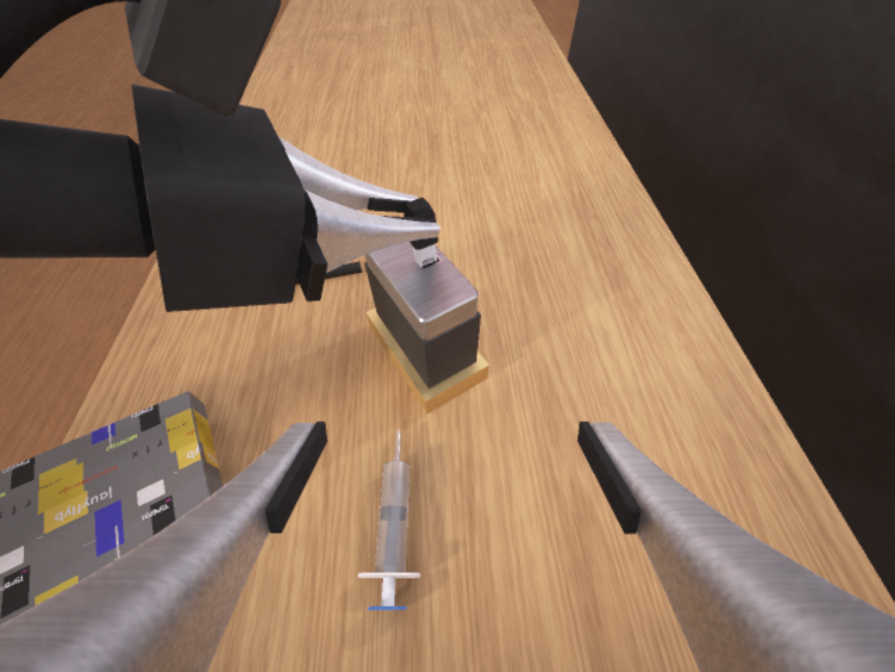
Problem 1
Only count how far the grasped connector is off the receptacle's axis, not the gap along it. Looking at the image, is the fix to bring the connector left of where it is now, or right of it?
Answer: The fix is to bring it right.
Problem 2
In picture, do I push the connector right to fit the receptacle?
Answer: Yes
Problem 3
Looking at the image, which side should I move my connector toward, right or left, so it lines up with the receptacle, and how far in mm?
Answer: Right, 1.8 mm
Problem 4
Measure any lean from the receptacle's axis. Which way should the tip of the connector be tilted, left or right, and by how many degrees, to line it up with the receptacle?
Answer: Left, 3 degrees
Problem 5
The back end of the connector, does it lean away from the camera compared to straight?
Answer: Yes
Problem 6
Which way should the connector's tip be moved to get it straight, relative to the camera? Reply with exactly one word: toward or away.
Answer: away
